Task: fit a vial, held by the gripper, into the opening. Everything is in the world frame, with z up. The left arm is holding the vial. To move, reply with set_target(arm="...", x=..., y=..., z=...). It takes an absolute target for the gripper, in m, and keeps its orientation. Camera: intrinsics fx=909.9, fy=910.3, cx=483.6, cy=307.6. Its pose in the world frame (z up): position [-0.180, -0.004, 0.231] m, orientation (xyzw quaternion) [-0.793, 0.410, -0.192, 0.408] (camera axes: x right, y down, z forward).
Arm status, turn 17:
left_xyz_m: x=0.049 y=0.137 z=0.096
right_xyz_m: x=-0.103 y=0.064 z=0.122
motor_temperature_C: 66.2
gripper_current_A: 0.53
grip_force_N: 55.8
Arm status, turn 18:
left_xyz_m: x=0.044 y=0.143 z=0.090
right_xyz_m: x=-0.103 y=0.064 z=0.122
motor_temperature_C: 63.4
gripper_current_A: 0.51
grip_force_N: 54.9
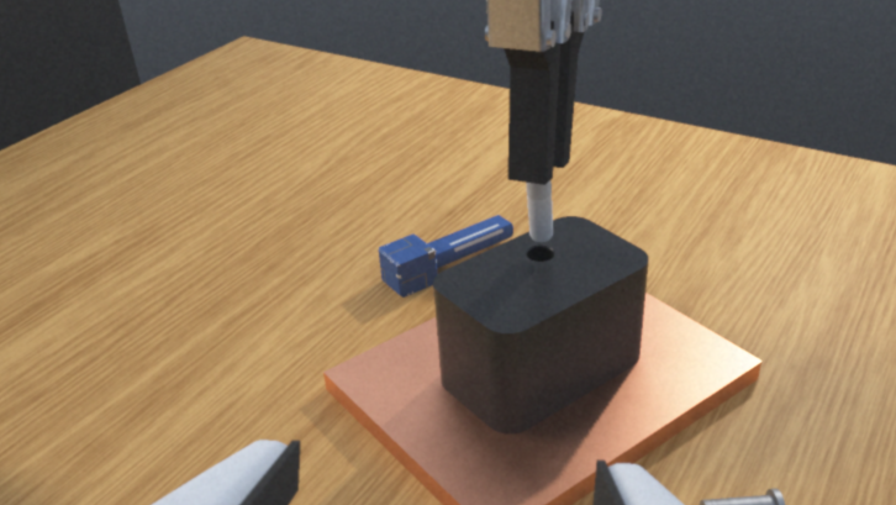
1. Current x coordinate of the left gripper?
0.044
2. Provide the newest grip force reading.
54.9 N
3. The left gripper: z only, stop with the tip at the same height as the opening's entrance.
set_target(arm="left", x=0.044, y=0.143, z=0.083)
